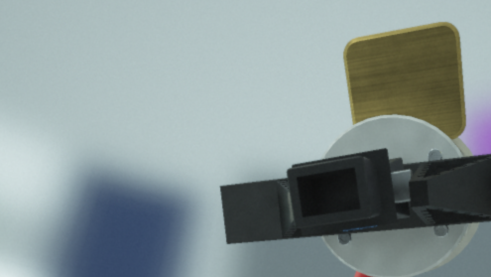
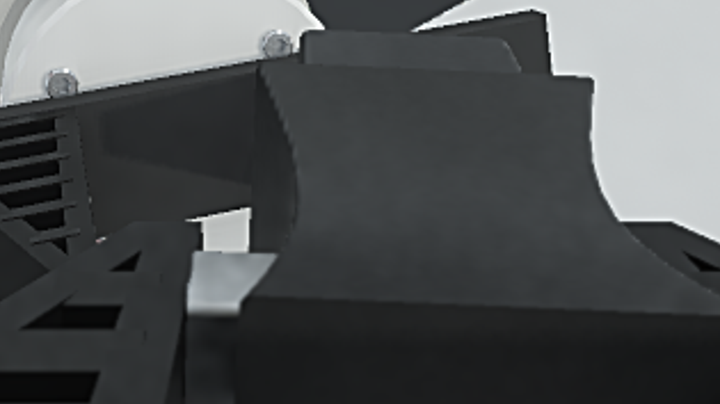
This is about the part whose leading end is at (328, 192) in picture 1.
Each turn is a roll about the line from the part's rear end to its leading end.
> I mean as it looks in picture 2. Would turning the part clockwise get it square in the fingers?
no
